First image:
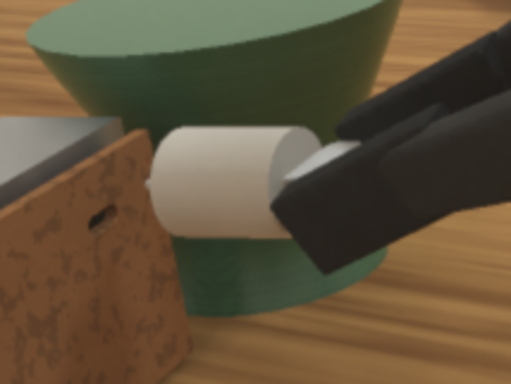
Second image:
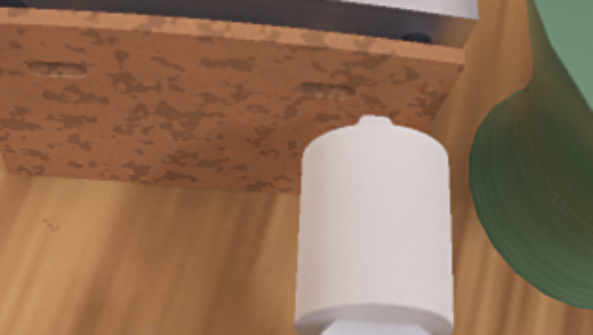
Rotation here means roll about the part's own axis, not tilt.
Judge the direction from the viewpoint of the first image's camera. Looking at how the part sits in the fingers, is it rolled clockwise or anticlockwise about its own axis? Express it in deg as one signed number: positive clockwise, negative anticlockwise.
8
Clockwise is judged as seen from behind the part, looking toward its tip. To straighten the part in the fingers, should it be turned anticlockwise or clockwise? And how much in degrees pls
8° anticlockwise
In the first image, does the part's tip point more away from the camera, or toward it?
Away
